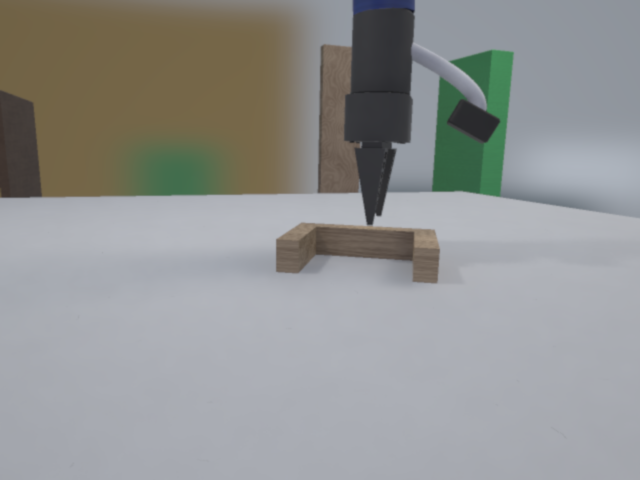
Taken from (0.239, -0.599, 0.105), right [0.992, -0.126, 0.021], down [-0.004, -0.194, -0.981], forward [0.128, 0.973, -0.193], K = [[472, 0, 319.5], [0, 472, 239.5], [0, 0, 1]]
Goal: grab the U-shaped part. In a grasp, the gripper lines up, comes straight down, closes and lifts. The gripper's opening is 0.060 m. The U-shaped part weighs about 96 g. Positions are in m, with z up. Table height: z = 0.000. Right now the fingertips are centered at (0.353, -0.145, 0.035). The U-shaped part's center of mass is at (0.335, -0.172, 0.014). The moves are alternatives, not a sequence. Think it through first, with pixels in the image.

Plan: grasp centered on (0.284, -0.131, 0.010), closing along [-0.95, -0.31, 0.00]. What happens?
Open fingertips: (276, 244) and (330, 240)
Their height above the table: 0.010 m
Way in: clear.
The fingers overlap it by 0.019 m from their tips.
They meet a corner or a slope.
That's too steep for friction to hold.
Answer: It slips out as the fingers close.

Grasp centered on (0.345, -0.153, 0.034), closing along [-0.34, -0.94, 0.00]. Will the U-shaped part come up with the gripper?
Open fingertips: (364, 227) and (371, 218)
Their height above the table: 0.034 m
Way in: clear.
Between the pads: nothing. They close 0.005 m short of it.
Answer: No

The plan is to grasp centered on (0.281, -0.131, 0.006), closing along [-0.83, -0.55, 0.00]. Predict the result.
Open fingertips: (277, 250) and (323, 243)
Their height above the table: 0.006 m
Way in: clear.
The fingers overlap it by 0.022 m from their tips.
They meet a corner or a slope.
That's too steep for friction to hold.
Answer: It slips out as the fingers close.

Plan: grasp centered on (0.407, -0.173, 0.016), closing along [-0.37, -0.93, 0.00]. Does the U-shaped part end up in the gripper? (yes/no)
Open fingertips: (434, 250) and (435, 238)
Their height above the table: 0.016 m
Way in: a finger hits the U-shaped part at (436, 237).
Answer: no

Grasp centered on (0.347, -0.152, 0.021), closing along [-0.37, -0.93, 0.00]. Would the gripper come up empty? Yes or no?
Open fingertips: (364, 241) and (373, 230)
Their height above the table: 0.021 m
Way in: clear.
The fingers overlap it by 0.008 m from their tips.
Width at the pads: 0.019 m
Once gripped, the pads press on it head-on.
Weight: about 96 g
Center of mass: (362, 246), 0.026 m horizontally from the middle of where it's gripped
The pads can hold that.
Answer: No
